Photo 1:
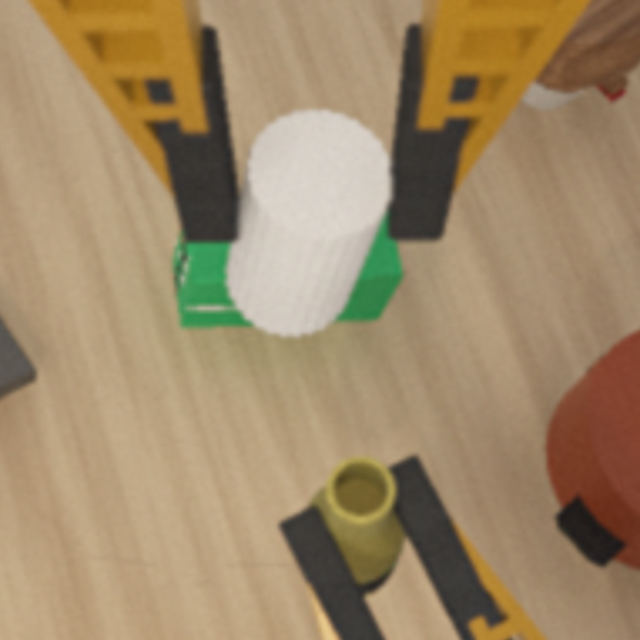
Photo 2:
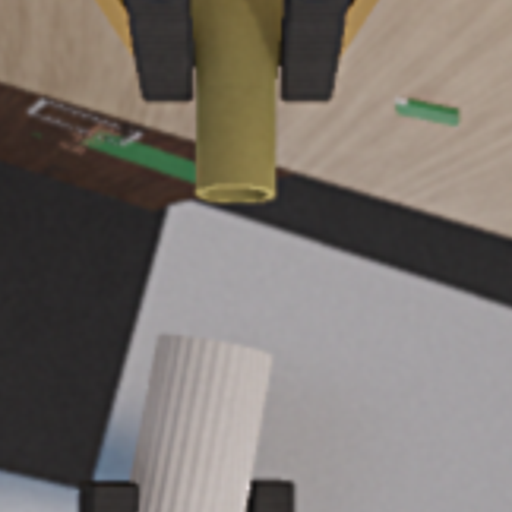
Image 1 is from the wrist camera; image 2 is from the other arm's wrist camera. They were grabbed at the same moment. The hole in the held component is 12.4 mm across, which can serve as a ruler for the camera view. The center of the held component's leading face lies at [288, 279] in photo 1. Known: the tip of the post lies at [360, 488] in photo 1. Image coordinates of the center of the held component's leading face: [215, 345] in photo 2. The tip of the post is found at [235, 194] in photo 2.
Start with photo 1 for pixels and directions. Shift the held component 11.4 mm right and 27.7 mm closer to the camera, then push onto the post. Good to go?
No. Tilt the held component's back end 8.8 degrees left and 4.2 degrees closer to the camera, pivoting on its leading end. Then make that move, and slide it straight on.
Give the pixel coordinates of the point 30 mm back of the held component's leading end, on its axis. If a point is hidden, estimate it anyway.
[320, 175]
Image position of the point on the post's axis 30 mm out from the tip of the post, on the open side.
[368, 443]
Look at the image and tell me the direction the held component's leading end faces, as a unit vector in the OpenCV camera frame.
[-0.16, 0.31, 0.94]
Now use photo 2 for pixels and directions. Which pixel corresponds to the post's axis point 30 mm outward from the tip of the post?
[232, 422]
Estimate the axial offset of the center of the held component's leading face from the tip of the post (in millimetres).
17.7 mm
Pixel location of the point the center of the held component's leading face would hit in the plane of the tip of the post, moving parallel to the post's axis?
[216, 234]
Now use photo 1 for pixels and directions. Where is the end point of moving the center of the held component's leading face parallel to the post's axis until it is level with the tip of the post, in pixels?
[291, 319]
